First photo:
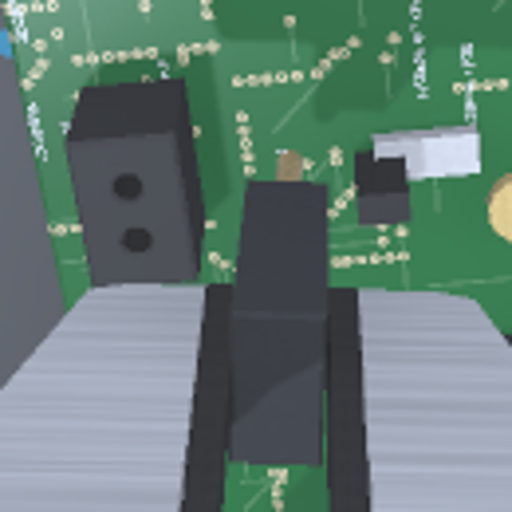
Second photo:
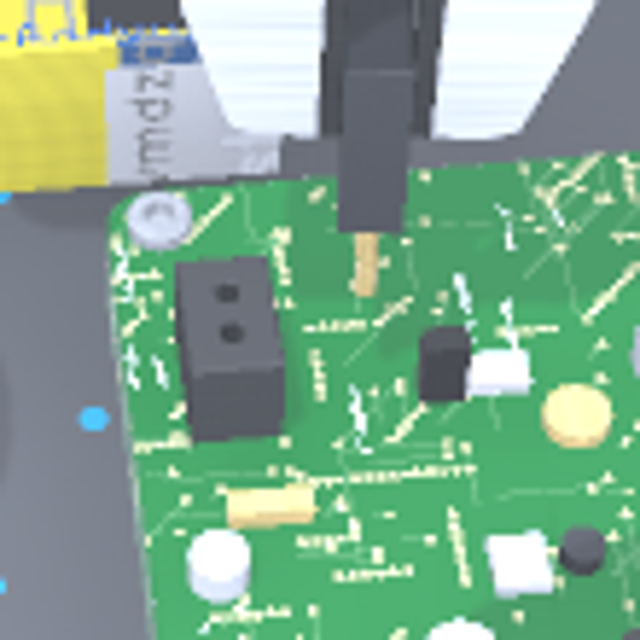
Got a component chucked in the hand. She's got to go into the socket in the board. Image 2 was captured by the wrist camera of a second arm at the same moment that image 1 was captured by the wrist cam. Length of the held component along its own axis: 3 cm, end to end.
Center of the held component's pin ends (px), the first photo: (289, 190)
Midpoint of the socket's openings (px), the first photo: (132, 215)
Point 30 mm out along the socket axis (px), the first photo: (85, 441)
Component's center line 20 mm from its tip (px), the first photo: (282, 311)
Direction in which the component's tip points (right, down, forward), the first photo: [0.01, -0.38, 0.93]
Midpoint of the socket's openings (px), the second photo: (230, 311)
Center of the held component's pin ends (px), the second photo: (365, 270)
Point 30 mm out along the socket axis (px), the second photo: (236, 90)
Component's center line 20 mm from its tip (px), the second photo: (374, 116)
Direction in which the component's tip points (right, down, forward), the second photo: [0.03, 0.62, 0.78]
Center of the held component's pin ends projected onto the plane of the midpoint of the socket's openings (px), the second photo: (364, 283)
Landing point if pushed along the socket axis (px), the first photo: (289, 179)
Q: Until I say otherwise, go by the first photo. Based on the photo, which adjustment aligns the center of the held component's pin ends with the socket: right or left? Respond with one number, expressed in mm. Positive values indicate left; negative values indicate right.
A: 12.5
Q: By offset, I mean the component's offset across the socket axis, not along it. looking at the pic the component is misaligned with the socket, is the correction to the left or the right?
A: to the left
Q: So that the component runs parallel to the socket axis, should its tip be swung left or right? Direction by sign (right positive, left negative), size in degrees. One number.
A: -1
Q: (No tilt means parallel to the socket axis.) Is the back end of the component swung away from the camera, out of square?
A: No
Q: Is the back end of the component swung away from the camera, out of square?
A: No
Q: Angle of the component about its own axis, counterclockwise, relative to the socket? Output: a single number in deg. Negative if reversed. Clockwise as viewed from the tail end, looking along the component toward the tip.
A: -8
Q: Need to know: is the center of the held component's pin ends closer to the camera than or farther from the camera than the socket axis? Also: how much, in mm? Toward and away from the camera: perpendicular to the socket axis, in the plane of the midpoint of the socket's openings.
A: 5.1 mm closer
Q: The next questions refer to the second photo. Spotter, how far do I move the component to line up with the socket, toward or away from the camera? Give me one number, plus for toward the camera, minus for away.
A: +4.3 mm
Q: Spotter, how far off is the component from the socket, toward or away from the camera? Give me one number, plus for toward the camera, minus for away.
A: -4.3 mm
